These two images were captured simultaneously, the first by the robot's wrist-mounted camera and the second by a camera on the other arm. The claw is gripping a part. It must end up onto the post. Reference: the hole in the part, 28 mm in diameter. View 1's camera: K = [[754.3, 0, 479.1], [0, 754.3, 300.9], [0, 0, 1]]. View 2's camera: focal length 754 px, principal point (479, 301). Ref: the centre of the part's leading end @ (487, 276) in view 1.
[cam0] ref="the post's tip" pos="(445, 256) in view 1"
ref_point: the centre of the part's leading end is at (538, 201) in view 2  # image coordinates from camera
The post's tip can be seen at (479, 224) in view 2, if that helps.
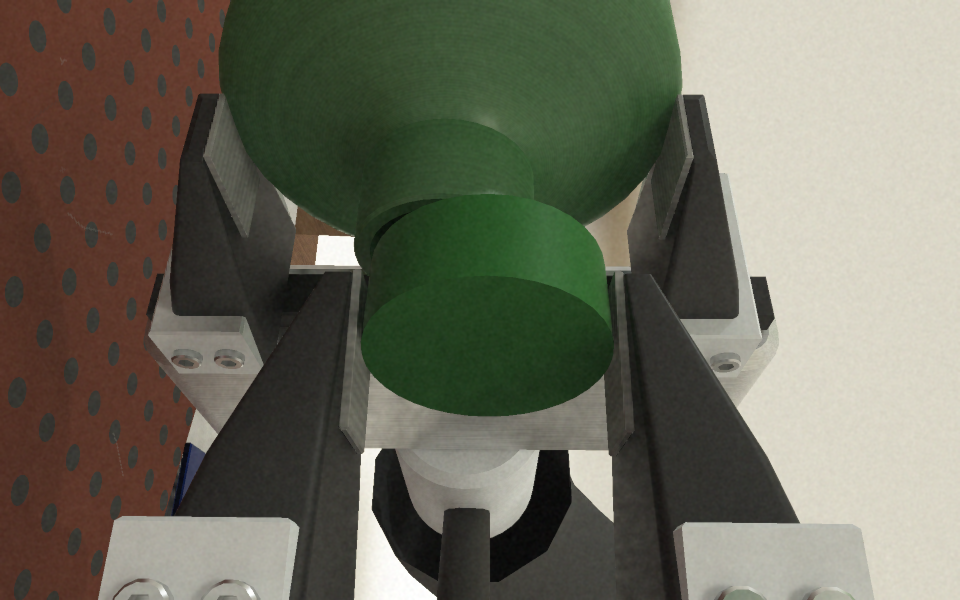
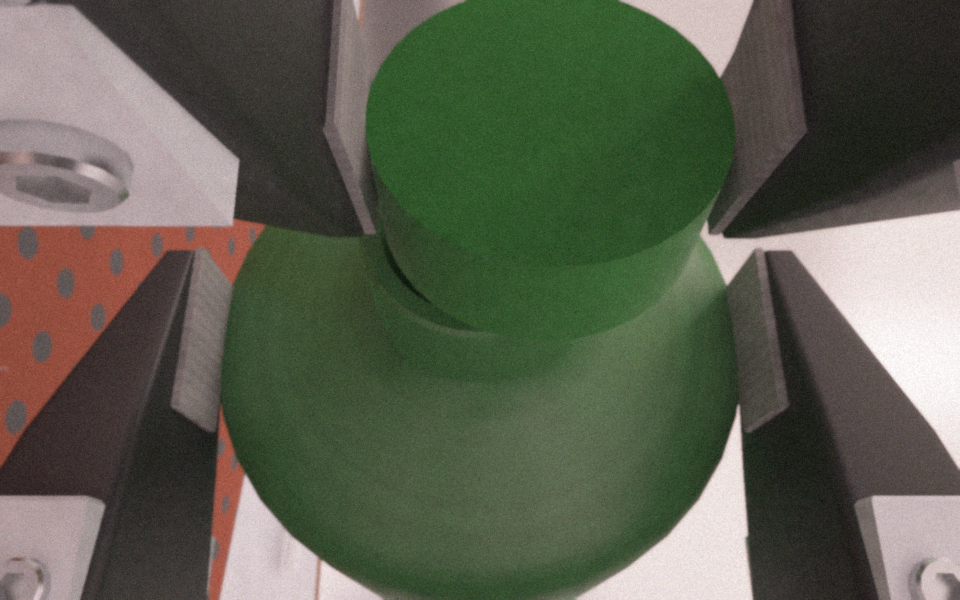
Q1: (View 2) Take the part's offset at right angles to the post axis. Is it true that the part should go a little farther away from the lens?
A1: No
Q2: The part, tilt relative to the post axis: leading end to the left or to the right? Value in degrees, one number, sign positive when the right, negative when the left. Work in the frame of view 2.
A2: 0
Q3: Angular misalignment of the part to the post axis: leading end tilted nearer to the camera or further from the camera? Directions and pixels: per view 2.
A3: Nearer
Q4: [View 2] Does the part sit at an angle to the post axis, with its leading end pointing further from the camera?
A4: No
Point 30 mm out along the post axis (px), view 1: (435, 454)
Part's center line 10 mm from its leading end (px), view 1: (487, 334)
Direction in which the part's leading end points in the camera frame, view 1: [0.01, -0.79, 0.61]
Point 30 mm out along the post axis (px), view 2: (479, 8)
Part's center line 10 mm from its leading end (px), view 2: (546, 136)
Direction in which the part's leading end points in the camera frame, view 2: [0.00, 0.49, 0.87]
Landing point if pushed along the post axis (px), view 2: (536, 220)
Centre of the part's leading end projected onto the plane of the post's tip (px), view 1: (487, 254)
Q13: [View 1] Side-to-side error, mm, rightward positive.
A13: 6.1 mm
